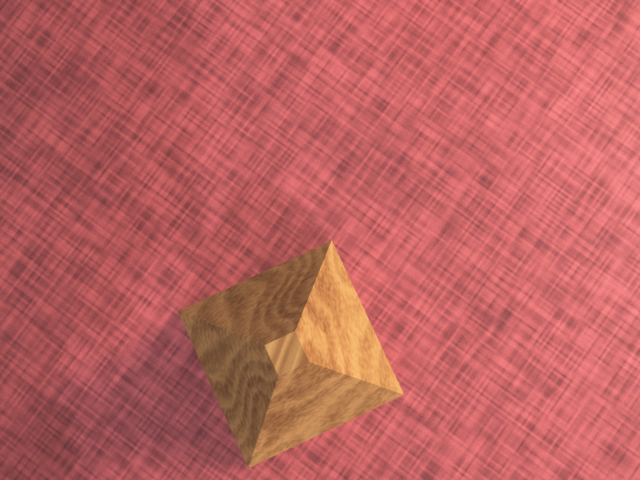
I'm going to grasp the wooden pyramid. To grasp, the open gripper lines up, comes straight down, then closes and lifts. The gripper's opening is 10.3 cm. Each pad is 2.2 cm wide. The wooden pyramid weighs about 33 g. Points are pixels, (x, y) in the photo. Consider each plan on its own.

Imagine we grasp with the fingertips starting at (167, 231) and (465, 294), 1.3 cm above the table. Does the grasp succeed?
No

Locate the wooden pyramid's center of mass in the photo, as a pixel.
(289, 353)

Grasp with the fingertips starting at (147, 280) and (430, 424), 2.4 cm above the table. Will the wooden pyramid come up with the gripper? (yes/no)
no
